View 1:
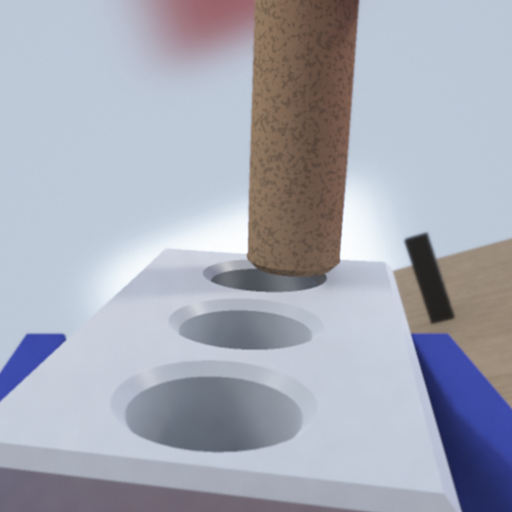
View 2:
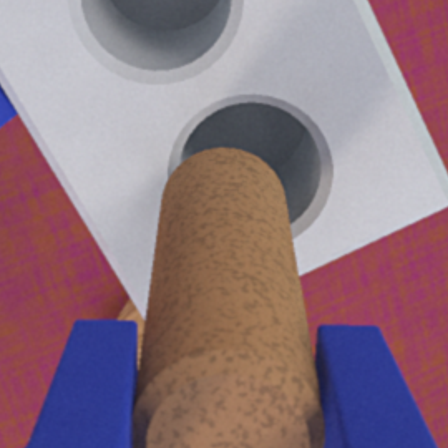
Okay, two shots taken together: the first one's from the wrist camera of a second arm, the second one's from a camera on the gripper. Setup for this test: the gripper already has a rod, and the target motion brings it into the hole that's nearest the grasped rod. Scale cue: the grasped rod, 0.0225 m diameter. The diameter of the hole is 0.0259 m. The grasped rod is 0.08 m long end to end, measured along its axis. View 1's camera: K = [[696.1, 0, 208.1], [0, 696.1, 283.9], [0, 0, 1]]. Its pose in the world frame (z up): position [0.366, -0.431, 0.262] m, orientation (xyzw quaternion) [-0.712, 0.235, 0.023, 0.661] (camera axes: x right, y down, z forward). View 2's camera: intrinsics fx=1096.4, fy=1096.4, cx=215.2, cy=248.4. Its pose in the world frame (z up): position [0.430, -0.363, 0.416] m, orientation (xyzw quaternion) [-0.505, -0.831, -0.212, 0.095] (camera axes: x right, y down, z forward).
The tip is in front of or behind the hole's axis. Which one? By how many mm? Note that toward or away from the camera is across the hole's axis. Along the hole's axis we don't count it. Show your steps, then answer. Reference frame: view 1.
View 1: tip at (292, 266), hole at (264, 274)
View 2: tip at (223, 204), hole at (250, 174)
Let g be the gap along the axis, d the offset away from view 1's camera, and s the offset to the right in view 1
s ≈ 6.7 mm
In view 1 it looks 2.3 mm out along the axis: 0.97 g + 0.26 d - 0.01 s = 2.3
In view 2 it looks 4.8 mm out along the axis: 0.33 g + 0.85 d + 0.41 s = 4.8
Solving: g = 2.0 mm, d = 1.6 mm
Final answer: Behind, 1.6 mm
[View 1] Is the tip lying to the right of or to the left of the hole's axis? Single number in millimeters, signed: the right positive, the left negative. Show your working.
Tip at (292, 266), hole at (264, 274)
Gap along the axis ≈ 1.9 mm
Pushed straight in, it lands at (292, 274)
Its miss has a component of 27.8 px to the right
Scale that way ≈ 4.14 px/mm
Offset = 27.8 / 4.14 = 6.7 mm
Final answer: 6.7
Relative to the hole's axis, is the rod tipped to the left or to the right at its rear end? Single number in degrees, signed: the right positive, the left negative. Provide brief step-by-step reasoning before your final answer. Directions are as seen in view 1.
Tip at (292, 266)
50 mm back along its center line: (304, 48)
If it were straight, that would be at (305, 48)
The difference has a component of 1.0 px to the left
At about 4.54 px/mm, that's 1.0 / 4.54 = 0.2 mm
Its rear end leans asin(0.2 / 50) = 0° that way
Final answer: 0
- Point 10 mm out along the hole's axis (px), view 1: (266, 233)
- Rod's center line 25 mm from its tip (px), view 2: (224, 257)
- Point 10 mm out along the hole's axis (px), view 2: (252, 194)
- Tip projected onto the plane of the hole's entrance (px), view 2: (223, 200)
